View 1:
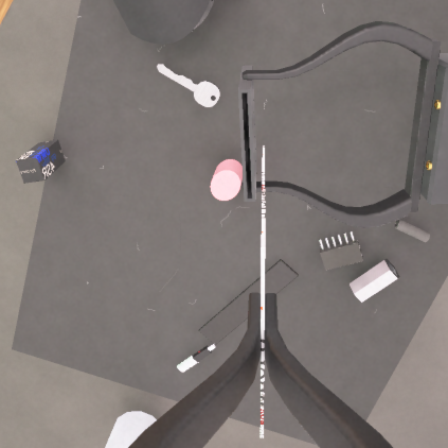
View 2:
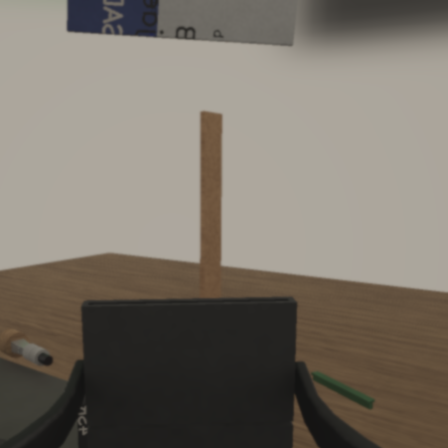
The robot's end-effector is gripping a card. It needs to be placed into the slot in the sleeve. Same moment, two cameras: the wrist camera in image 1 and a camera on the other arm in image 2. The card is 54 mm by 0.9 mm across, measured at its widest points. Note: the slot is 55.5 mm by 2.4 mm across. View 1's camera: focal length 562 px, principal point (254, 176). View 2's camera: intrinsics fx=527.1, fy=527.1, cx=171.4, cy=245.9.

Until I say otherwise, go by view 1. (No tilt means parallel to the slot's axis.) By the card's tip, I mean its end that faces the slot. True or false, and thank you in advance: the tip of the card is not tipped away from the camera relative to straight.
False
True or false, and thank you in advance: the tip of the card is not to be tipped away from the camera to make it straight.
True
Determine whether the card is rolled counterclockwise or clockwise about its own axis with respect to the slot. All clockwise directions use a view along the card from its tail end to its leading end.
Clockwise
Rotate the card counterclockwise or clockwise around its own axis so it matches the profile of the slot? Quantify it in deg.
2 deg counterclockwise
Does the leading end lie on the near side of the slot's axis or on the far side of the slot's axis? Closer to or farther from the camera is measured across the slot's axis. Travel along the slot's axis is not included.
Far side
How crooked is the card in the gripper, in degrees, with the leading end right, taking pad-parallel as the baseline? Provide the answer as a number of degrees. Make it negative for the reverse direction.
0
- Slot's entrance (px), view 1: (247, 147)
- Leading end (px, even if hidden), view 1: (263, 213)
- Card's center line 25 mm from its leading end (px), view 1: (263, 240)
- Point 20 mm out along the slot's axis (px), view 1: (245, 162)
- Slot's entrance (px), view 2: (189, 301)
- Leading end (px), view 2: (179, 38)
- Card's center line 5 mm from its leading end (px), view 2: (181, 16)
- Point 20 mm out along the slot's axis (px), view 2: (188, 230)
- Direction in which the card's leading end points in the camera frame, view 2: [-0.06, 0.98, 0.19]
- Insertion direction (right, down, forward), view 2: [0.01, 0.98, 0.19]
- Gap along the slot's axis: 67.6 mm
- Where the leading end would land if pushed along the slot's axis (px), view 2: (182, 310)
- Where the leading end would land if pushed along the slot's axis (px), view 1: (263, 151)
